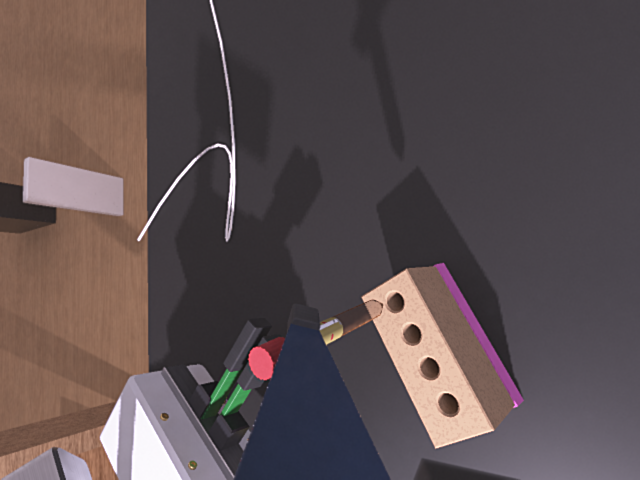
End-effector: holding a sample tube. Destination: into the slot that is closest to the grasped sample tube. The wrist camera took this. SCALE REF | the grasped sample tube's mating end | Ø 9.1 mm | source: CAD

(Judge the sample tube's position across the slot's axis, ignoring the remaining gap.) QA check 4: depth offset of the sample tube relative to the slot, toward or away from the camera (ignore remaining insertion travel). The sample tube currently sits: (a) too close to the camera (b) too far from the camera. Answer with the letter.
a
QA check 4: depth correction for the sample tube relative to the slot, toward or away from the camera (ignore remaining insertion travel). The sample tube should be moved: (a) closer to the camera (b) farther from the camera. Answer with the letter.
b
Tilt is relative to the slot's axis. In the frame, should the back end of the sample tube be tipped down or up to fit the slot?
up
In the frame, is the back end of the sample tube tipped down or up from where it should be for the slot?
down
